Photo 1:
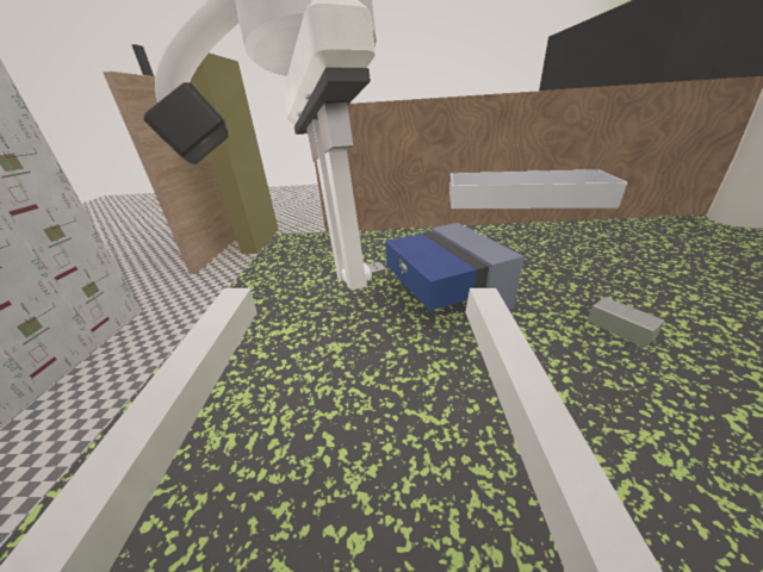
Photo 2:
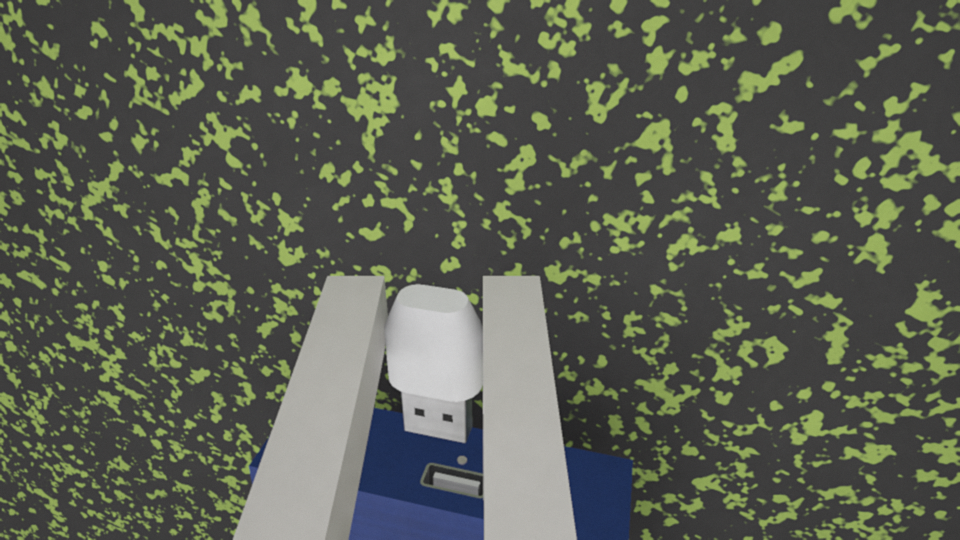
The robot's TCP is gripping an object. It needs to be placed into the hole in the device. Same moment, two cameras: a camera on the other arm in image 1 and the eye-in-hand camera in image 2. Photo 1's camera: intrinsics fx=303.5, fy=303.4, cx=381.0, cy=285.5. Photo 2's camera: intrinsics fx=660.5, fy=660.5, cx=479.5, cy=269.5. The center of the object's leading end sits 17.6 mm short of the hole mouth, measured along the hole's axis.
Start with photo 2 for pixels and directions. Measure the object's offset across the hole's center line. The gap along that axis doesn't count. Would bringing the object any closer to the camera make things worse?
Yes
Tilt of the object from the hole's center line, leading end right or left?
right
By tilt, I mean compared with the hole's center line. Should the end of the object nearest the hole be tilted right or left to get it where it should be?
left
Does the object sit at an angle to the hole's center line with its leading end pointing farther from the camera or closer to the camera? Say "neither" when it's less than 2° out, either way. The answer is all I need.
neither
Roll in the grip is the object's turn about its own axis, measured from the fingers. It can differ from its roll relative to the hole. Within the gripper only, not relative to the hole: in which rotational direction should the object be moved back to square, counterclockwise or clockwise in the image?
Counterclockwise
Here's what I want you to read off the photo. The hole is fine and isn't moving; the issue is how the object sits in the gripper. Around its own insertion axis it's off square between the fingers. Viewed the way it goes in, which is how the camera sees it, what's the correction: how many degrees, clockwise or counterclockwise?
15.1 degrees counterclockwise
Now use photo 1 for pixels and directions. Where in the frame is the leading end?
[382, 267]
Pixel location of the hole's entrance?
[402, 266]
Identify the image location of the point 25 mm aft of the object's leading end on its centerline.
[350, 275]
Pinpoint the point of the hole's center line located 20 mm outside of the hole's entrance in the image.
[378, 271]
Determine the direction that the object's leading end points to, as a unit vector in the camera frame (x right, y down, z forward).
[0.92, -0.23, 0.33]
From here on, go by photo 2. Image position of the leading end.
[438, 428]
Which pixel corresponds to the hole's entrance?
[455, 480]
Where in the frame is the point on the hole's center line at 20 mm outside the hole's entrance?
[457, 407]
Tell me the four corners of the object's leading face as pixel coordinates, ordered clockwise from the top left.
[412, 414], [472, 426], [466, 444], [403, 431]
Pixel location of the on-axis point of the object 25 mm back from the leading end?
[433, 321]
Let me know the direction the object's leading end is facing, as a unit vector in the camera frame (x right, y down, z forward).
[0.00, 0.84, 0.54]
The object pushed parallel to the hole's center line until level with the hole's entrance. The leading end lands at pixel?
[437, 492]
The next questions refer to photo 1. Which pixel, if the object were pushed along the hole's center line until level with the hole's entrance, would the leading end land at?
[404, 262]
